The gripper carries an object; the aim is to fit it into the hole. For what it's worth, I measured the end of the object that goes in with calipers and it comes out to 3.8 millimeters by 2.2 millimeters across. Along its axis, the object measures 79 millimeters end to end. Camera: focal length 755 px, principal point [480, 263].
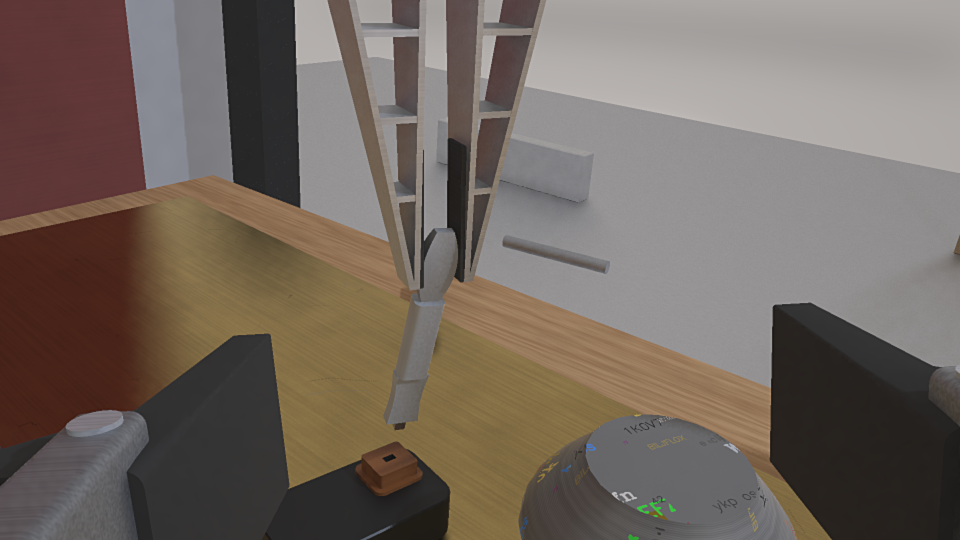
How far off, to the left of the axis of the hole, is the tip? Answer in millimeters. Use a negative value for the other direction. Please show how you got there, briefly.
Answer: Tip at [398, 427], hole at [389, 458]
Gap along the axis ≈ 10.9 mm
Pushed straight in, it lands at [397, 453]
Its miss has a component of 8.0 px right
Scale that way ≈ 2.87 px/mm
Offset = 8.0 / 2.87 = 2.8 mm
Final answer: -2.8
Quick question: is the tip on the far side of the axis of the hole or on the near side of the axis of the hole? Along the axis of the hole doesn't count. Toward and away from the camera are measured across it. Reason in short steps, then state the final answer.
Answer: Tip at [398, 427], hole at [389, 458]
Gap along the axis ≈ 10.9 mm
Pushed straight in, it lands at [397, 453]
Its miss has a component of 4.4 px to the far side
Scale that way ≈ 1.81 px/mm
Offset = 4.4 / 1.81 = 2.4 mm
Final answer: Far side
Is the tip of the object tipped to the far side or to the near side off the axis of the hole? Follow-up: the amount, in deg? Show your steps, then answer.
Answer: If it were straight, the object would be seen about 54° from end-on
It's seen about 47° from end-on
Its upper end leans 54 - 47 = 7° to the near side, so its tip points to the far side
Final answer: Far side, 7 degrees
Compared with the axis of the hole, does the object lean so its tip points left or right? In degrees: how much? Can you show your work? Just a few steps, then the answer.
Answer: Tip at [398, 427]
50 mm back along its center line: [425, 310]
If it were straight, that would be at [401, 298]
The difference has a component of 23.6 px right
At about 3.17 px/mm, that's 23.6 / 3.17 = 7.4 mm
Its upper end leans asin(7.4 / 50) = 9° that way, so its tip points left
Final answer: Left, 9 degrees
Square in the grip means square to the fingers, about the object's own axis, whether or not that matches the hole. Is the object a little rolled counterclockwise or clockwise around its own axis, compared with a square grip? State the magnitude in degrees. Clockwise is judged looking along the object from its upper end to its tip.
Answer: Unclear from this view: probably between 31 degrees clockwise and 4 degrees counterclockwise. A closer look or another angle would help.
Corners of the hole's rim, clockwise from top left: [381, 458], [392, 453], [396, 458], [386, 462]
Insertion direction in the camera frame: [-0.07, 0.92, 0.40]
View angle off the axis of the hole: 52 degrees
